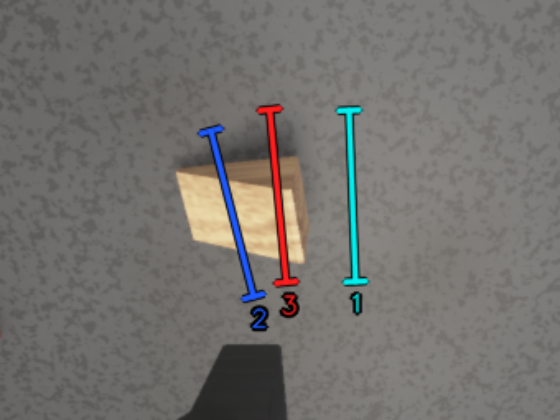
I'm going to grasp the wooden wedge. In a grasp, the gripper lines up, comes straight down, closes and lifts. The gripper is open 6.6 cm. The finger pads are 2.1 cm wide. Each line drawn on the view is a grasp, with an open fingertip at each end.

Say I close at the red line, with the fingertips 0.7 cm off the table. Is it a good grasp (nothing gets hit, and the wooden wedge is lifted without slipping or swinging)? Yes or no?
Yes
